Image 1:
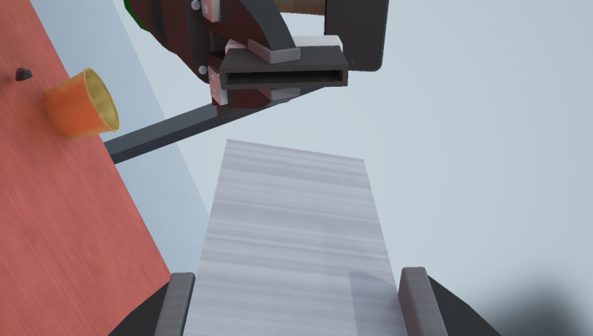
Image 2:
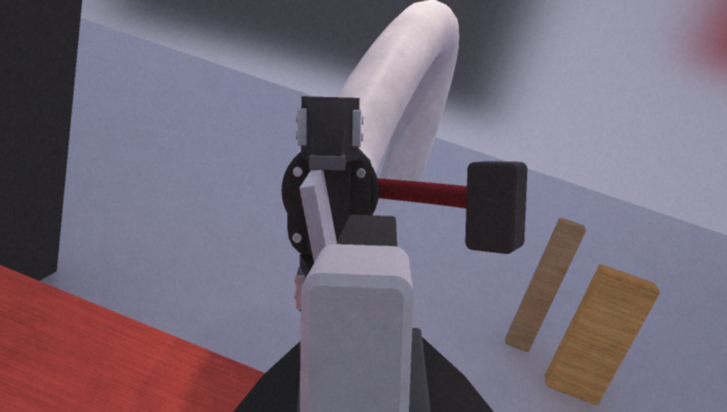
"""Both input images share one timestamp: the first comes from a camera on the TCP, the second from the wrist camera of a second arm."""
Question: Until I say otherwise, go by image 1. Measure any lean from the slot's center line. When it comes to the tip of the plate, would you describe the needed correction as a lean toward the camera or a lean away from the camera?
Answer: Away
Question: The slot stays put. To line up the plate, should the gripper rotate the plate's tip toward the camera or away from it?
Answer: Rotate the tip 5.7° away from the camera.
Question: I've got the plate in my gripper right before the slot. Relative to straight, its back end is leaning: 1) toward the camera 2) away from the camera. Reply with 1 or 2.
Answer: 2
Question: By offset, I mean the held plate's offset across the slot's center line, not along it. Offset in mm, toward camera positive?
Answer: -14.5 mm
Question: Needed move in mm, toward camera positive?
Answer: 14.5 mm
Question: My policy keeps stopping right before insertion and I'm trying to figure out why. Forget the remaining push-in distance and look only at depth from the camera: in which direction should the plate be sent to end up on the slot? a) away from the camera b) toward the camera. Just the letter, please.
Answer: b
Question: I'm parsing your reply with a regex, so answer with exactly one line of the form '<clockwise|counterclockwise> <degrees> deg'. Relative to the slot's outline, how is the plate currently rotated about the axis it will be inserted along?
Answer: clockwise 11.5 deg
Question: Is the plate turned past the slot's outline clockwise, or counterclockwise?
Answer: clockwise
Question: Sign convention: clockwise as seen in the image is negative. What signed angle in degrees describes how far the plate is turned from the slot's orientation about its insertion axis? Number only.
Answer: -11.5
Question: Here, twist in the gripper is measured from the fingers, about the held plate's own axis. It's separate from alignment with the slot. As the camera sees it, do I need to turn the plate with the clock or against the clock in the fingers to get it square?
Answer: against
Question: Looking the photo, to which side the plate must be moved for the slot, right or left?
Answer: Left
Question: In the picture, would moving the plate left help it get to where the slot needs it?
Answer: Yes
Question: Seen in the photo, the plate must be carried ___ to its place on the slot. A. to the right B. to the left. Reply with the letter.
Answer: B
